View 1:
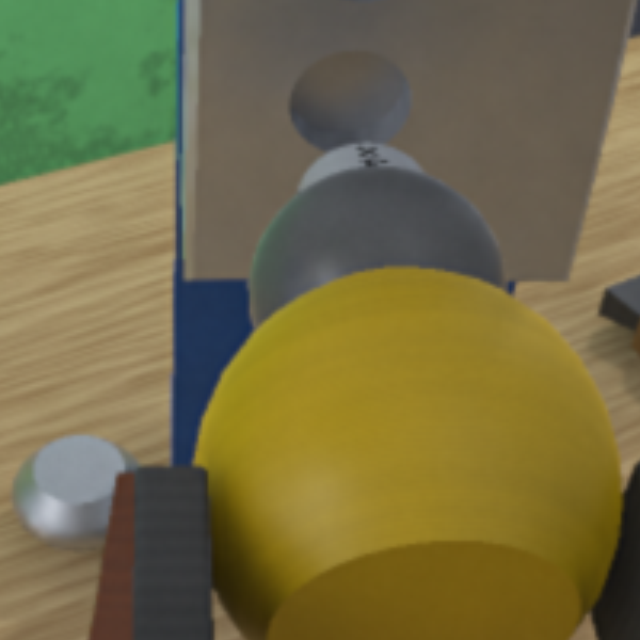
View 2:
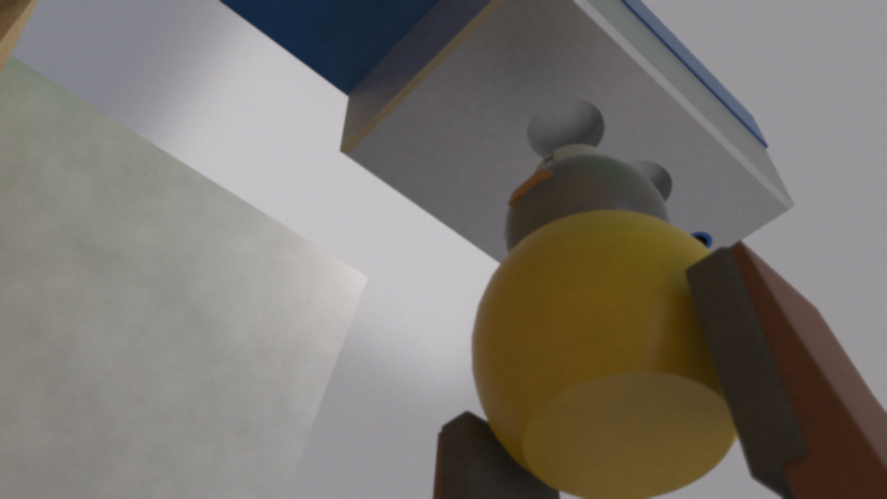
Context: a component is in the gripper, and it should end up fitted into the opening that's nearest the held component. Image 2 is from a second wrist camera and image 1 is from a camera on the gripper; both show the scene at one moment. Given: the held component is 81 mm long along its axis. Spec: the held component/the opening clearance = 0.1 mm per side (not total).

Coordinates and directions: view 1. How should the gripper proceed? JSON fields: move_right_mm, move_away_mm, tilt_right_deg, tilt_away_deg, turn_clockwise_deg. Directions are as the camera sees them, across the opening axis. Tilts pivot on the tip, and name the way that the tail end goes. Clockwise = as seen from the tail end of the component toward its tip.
{"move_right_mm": 1.5, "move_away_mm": -1.5, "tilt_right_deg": 2, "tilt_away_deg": -2, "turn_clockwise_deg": 0}
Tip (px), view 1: (362, 194)
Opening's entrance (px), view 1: (350, 104)
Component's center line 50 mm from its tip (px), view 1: (399, 433)
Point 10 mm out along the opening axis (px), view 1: (358, 135)
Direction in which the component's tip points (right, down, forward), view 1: [0.03, -0.70, 0.71]
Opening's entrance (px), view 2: (565, 130)
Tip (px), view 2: (574, 178)
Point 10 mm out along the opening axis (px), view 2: (569, 152)
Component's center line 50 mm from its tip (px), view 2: (602, 318)
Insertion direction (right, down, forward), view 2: [0.00, -0.67, 0.74]
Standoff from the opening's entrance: 24.2 mm
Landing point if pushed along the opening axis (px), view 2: (563, 124)
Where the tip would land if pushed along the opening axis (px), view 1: (343, 113)
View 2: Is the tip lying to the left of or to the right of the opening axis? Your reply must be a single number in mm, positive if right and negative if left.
-0.1
